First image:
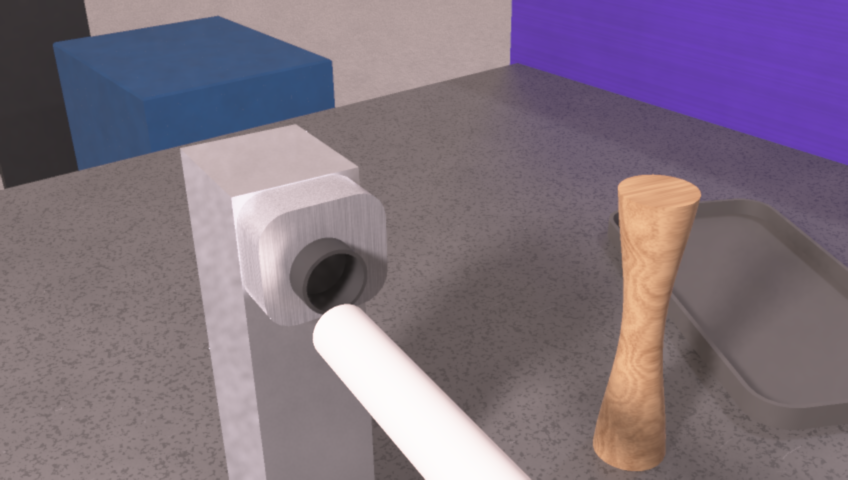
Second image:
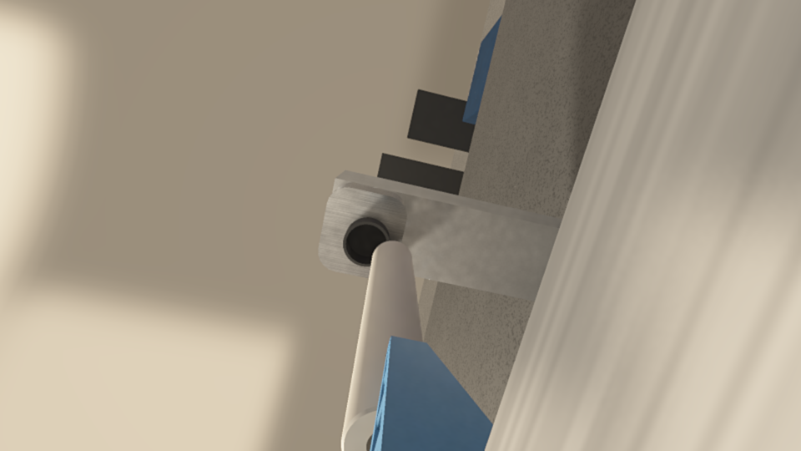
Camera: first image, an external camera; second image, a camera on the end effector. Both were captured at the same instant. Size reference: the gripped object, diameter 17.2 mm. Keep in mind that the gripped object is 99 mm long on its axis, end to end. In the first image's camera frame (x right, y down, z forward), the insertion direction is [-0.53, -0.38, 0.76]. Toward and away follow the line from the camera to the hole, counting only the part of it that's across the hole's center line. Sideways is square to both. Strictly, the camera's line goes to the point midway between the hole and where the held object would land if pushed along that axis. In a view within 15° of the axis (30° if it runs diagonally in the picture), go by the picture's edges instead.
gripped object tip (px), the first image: [340, 331]
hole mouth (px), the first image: [335, 282]
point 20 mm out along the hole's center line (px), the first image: [369, 313]
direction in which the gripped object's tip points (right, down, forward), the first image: [-0.50, -0.38, 0.78]
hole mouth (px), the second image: [366, 244]
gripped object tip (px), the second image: [392, 259]
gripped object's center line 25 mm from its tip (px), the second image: [391, 283]
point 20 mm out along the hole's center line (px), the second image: [363, 258]
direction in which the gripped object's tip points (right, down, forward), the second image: [-0.01, -0.26, 0.97]
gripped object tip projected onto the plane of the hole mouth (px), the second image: [392, 255]
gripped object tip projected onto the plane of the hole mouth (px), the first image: [330, 321]
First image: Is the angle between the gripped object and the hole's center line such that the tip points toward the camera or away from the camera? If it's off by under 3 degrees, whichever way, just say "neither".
neither
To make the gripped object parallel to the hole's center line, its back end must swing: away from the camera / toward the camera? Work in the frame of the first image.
away
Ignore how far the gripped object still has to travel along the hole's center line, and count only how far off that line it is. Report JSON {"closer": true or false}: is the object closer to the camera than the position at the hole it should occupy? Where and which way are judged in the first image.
{"closer": false}
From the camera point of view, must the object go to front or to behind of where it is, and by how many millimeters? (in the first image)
To front, 8.7 mm
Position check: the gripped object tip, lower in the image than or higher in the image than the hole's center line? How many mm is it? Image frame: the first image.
lower, 9.0 mm
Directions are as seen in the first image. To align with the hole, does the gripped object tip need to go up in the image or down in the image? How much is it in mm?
up, 9.0 mm
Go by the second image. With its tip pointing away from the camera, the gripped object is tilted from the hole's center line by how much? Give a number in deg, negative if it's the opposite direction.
-2
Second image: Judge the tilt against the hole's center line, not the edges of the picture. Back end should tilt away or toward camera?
toward
